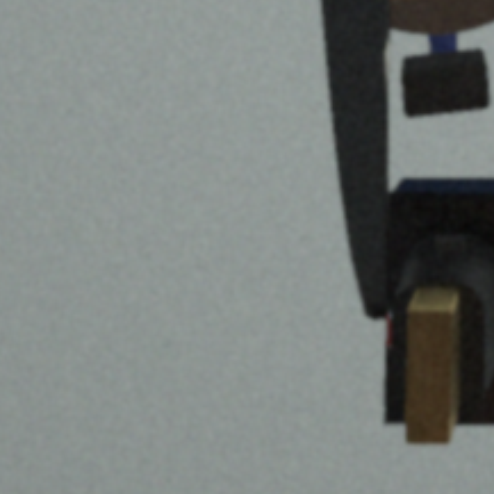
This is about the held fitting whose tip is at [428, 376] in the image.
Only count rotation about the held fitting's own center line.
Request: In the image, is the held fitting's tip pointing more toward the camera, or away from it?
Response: Toward
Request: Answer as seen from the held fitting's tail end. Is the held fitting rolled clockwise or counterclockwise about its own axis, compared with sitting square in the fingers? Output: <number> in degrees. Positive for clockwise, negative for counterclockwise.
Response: -4.3
